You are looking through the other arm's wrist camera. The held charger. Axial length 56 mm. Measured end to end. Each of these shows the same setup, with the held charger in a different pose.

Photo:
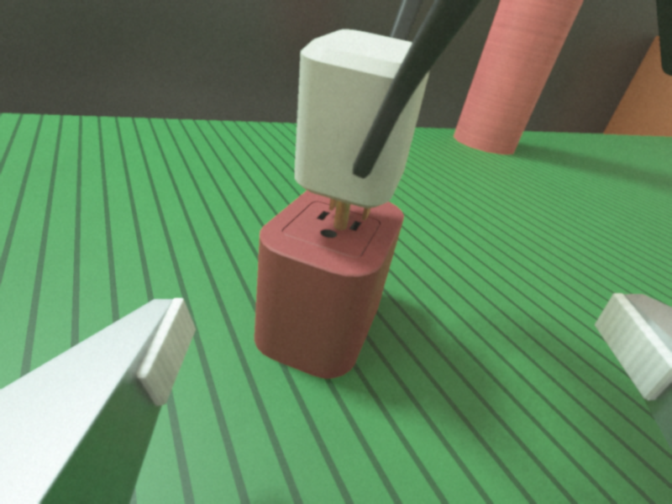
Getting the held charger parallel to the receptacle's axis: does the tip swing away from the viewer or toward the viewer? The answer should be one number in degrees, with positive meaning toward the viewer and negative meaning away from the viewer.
6.3

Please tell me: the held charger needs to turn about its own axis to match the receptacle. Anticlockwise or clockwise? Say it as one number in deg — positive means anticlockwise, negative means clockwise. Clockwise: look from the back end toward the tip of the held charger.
-1.7
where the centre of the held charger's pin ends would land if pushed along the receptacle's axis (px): [344, 223]

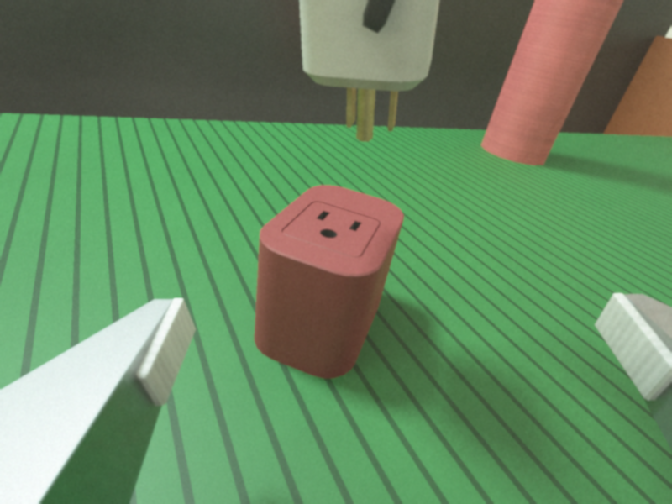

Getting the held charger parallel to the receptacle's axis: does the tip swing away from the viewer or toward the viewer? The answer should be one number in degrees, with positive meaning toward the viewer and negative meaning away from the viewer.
5.8

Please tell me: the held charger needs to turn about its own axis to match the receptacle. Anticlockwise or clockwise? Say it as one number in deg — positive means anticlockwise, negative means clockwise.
-6.3
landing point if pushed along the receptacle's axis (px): [347, 231]

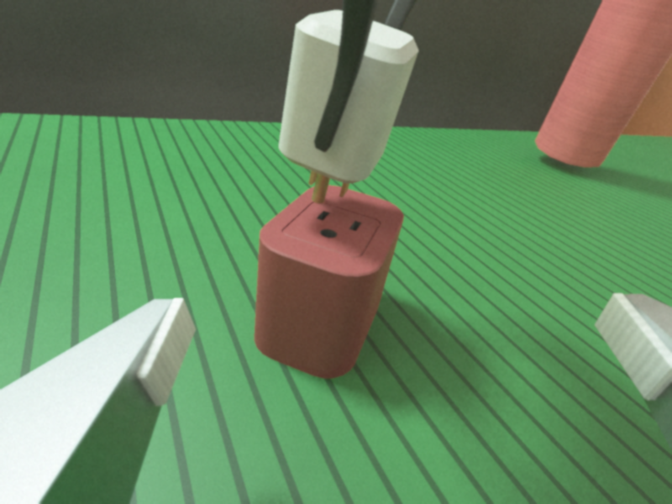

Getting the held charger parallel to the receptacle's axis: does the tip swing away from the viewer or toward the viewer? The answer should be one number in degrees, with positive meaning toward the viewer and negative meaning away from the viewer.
7.4

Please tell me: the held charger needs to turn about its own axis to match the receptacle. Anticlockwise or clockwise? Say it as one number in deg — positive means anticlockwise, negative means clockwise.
-2.1
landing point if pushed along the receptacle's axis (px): [321, 206]
